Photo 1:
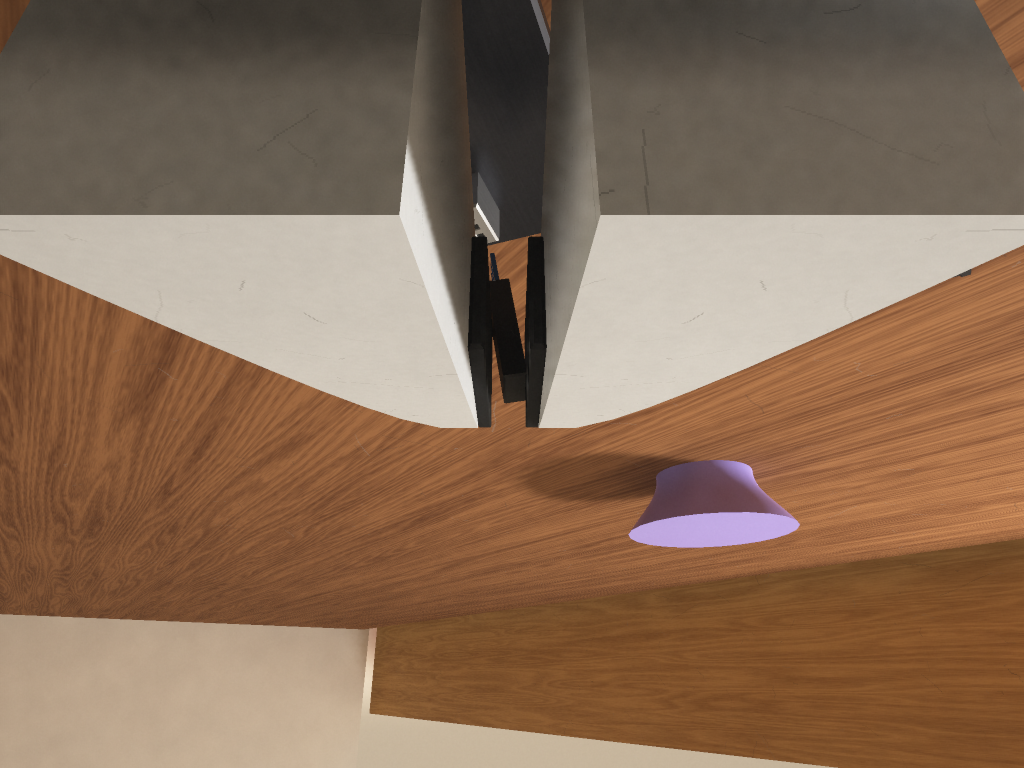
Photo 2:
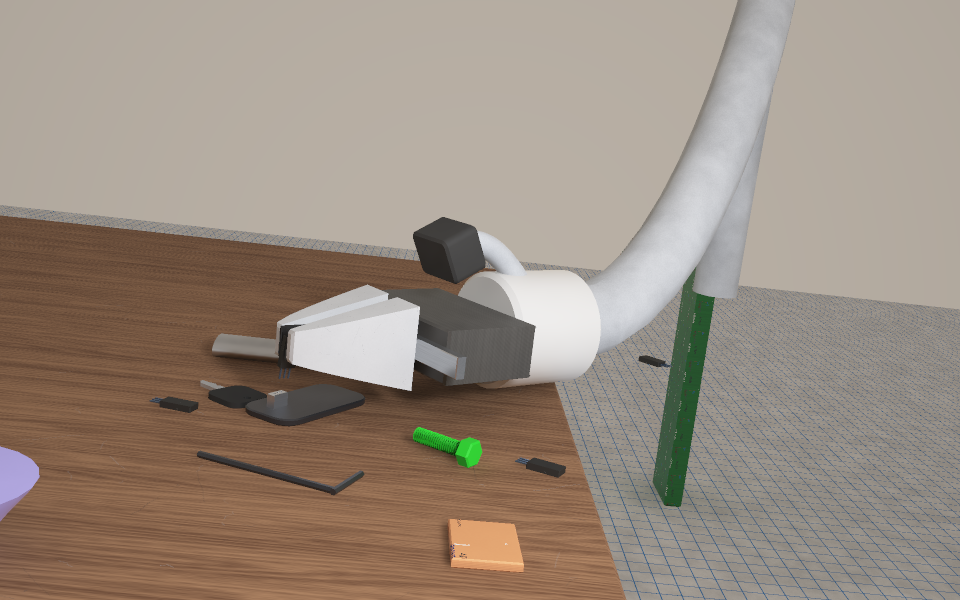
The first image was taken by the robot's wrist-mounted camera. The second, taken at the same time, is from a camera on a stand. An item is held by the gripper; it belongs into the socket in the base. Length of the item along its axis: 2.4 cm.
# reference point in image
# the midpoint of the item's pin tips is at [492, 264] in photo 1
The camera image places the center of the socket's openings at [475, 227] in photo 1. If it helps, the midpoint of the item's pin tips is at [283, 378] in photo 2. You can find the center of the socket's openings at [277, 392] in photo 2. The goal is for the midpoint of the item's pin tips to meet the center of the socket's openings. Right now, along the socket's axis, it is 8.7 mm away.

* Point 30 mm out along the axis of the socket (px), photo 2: [282, 337]
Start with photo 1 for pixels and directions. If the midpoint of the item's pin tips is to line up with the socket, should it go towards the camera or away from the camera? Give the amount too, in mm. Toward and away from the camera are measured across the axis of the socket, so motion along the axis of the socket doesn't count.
1 mm away
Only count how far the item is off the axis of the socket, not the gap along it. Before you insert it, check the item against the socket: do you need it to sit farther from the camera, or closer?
Farther
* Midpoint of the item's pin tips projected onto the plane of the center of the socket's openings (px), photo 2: [282, 394]
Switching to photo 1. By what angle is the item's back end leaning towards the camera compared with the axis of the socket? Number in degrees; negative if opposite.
3
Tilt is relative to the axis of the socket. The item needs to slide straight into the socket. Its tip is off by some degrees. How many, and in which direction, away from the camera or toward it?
3 degrees, away from the camera.
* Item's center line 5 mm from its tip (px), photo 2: [285, 369]
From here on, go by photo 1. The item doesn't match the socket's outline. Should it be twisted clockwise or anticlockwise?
anticlockwise
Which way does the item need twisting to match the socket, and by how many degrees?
Counterclockwise, 20°
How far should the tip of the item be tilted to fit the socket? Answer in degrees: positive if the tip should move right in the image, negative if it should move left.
+9°
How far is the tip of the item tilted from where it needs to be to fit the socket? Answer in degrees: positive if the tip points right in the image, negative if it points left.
-9°
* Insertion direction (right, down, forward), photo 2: [-0.11, 0.97, 0.20]
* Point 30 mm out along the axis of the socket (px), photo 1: [469, 380]
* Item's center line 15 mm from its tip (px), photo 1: [506, 338]
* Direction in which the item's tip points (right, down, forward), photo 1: [-0.16, -0.87, 0.48]
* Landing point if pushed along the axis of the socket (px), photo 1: [493, 224]
